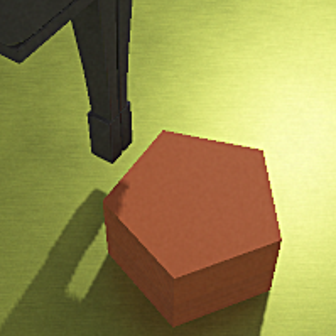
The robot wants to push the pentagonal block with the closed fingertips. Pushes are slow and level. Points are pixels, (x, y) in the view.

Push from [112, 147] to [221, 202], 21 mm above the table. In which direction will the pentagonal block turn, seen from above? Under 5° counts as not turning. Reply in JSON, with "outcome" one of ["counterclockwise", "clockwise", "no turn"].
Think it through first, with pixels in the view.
In the view, it goes mostly right.
The center of mass is at [195, 223].
The push's line passes above the center of mass.
Pushing right, above the center of mass, turns it clockwise.
Answer: {"outcome": "clockwise"}
